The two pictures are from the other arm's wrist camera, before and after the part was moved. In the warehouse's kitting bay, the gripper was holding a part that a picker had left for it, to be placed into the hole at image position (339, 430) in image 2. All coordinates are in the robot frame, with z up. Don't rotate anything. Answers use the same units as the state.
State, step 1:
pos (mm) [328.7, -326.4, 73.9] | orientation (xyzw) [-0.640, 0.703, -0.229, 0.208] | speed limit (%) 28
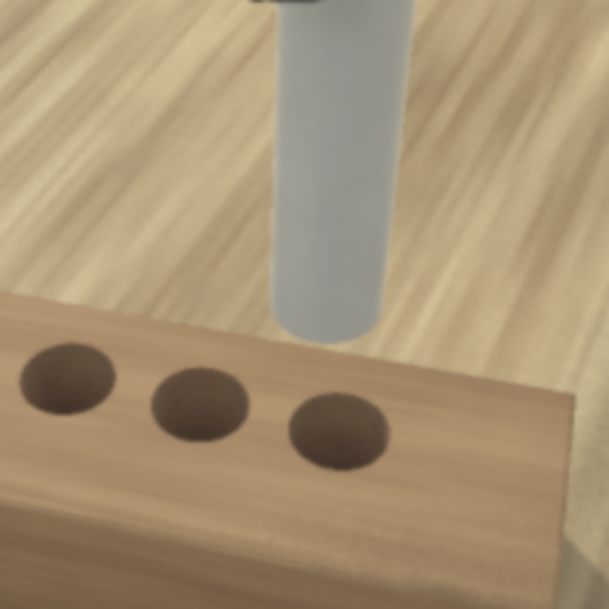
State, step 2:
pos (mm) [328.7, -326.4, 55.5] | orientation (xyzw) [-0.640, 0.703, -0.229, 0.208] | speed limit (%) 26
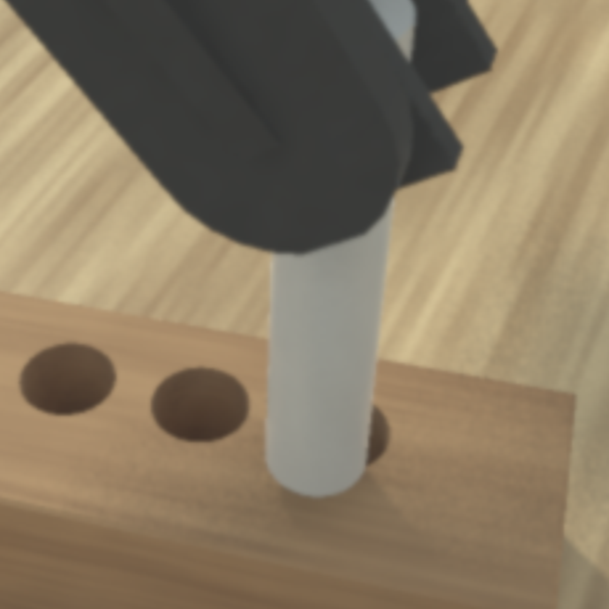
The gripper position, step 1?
[328.7, -326.4, 73.9]
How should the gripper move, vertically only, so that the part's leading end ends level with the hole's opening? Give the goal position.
[328.7, -326.4, 52.8]
